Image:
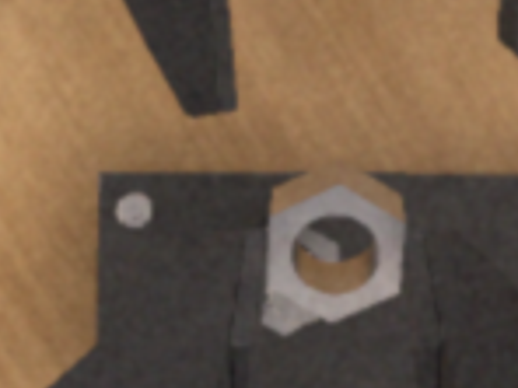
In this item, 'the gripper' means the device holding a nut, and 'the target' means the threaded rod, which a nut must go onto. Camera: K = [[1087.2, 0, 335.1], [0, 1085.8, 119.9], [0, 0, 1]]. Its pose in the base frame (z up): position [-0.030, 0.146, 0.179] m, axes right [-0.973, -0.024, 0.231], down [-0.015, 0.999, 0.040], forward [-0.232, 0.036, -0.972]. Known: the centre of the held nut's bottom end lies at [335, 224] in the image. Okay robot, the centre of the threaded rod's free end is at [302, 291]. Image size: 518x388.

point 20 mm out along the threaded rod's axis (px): [334, 321]
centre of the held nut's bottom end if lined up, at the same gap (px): [329, 317]
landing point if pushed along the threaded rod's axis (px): [307, 208]
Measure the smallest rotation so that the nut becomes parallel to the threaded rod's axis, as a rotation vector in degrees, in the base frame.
[18, -12, 0]
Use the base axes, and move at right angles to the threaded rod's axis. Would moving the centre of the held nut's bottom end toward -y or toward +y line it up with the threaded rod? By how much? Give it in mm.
+y, 12 mm
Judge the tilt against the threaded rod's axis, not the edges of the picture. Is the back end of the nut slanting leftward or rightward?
It slants leftward.
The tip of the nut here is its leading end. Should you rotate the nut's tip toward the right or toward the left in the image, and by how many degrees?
Toward the left, 13°
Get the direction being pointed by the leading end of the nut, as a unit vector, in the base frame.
[-0.21, -0.31, -0.93]
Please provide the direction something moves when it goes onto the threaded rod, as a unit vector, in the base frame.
[0.00, 0.00, -1.00]
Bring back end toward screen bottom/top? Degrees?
Toward screen top, 18°
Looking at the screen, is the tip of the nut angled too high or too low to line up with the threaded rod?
Too high
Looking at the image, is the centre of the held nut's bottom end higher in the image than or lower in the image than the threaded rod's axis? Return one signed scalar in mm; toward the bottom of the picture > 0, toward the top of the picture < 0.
-12
